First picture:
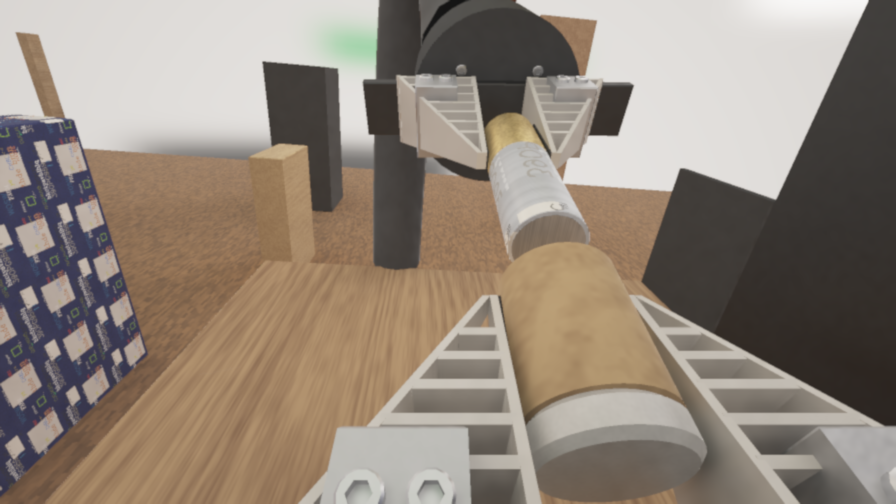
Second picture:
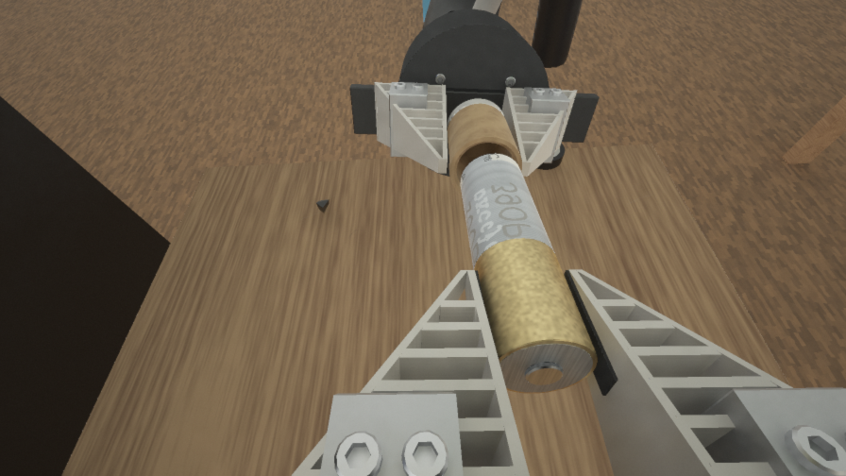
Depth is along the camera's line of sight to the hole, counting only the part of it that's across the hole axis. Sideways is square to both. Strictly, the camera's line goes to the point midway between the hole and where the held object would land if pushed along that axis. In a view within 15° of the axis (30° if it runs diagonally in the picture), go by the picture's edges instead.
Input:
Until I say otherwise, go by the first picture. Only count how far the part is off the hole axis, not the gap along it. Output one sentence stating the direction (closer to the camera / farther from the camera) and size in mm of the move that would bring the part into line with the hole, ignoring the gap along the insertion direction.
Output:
Move it 3 mm farther from the camera.

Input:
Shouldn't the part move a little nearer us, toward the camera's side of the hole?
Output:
No

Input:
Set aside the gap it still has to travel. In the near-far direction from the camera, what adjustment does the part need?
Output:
Move it farther from the camera.

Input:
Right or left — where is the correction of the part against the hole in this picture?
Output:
Left

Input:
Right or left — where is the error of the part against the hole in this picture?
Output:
Right

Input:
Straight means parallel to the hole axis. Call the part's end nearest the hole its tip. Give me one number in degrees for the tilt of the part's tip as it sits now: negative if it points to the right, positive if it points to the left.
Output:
-2°

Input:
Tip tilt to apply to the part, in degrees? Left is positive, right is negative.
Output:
+2°
